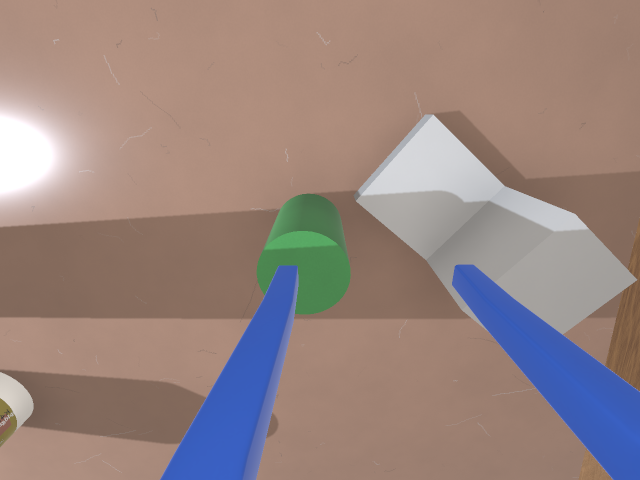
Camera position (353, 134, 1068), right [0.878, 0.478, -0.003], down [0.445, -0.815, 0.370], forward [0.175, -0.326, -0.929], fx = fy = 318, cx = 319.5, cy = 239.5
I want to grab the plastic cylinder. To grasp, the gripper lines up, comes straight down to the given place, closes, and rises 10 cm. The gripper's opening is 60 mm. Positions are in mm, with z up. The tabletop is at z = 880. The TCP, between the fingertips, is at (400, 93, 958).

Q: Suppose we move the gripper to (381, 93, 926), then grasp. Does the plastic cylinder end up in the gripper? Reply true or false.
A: false

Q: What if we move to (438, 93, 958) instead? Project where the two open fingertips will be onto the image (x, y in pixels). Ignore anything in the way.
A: (380, 315) and (527, 314)

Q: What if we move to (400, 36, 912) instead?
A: (258, 315) and (361, 315)
